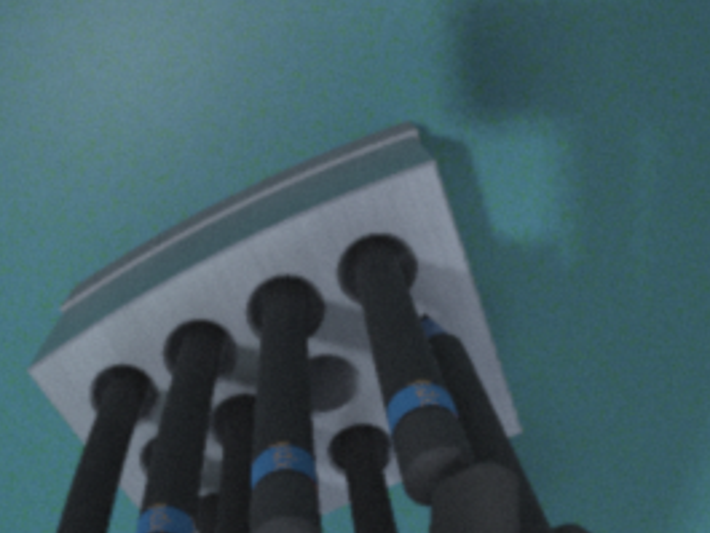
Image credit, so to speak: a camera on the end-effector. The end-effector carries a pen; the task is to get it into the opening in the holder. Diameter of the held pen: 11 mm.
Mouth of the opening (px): (325, 386)
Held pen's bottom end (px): (424, 315)
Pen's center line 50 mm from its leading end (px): (467, 424)
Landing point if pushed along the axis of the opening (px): (417, 298)
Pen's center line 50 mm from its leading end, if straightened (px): (471, 431)
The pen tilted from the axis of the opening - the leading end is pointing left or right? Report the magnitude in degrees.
Right, 1°
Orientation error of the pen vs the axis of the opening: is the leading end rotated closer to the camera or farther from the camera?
Farther
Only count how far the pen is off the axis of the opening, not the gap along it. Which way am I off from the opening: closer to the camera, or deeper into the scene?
Closer to the camera.
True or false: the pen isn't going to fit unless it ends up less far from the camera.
False
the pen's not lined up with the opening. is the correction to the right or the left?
to the left
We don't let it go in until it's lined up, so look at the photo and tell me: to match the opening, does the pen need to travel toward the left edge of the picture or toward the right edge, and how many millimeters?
Toward the left edge, 28 mm
